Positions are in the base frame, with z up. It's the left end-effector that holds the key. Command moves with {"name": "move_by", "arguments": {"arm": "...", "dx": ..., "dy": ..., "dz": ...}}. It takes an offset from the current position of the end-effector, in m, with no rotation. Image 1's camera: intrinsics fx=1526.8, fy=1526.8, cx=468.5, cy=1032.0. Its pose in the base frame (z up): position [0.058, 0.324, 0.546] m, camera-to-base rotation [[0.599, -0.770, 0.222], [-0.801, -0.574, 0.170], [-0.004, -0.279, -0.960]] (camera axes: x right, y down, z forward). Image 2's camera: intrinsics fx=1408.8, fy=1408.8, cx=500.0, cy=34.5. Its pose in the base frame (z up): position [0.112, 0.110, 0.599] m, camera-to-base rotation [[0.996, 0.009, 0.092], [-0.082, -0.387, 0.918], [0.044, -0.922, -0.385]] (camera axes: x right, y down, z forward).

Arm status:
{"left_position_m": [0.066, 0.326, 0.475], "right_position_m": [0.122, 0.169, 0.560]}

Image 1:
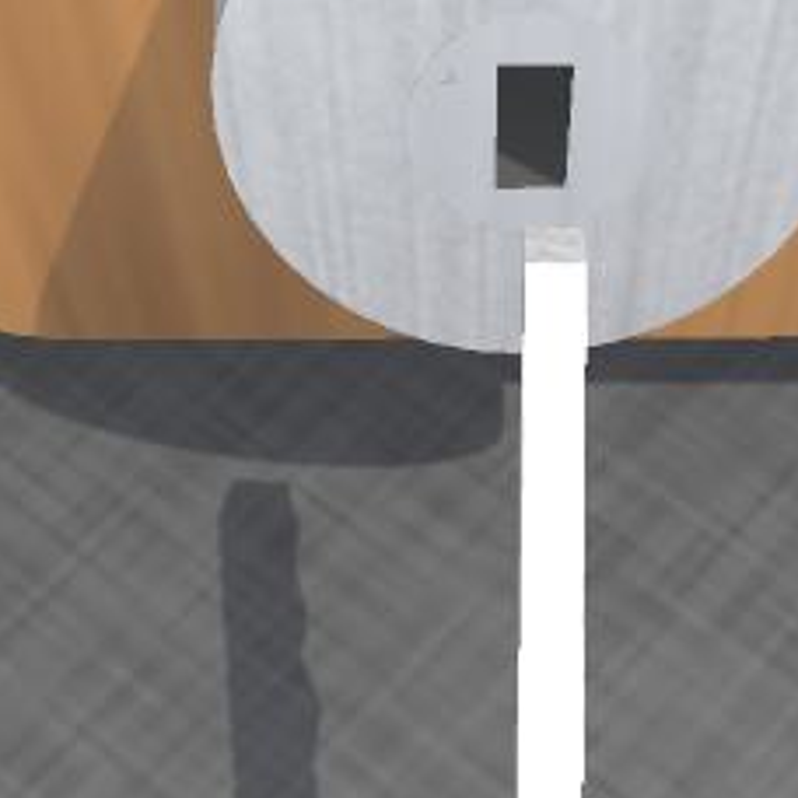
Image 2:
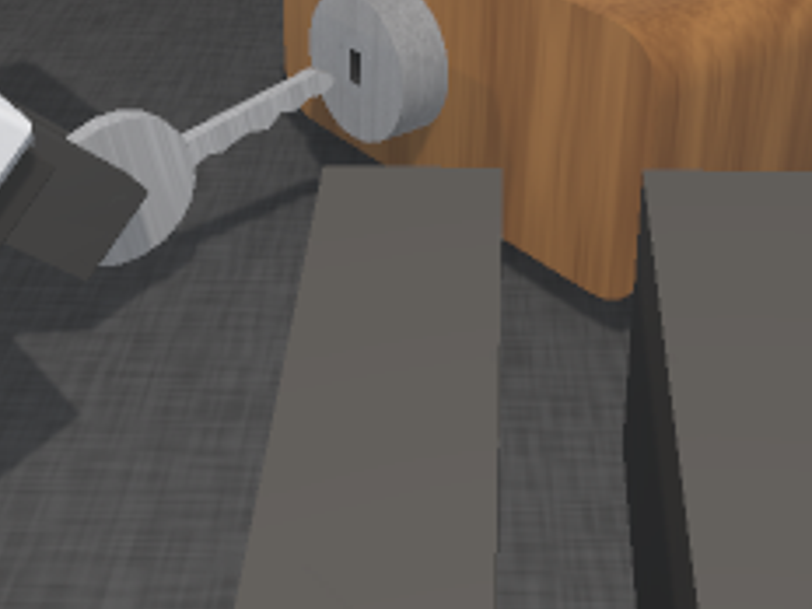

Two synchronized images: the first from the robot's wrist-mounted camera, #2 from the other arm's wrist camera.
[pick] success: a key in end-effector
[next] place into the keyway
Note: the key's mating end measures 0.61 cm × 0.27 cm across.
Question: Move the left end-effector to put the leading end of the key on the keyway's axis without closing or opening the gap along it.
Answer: {"name": "move_by", "arguments": {"arm": "left", "dx": -0.001, "dy": 0.001, "dz": 0.000}}
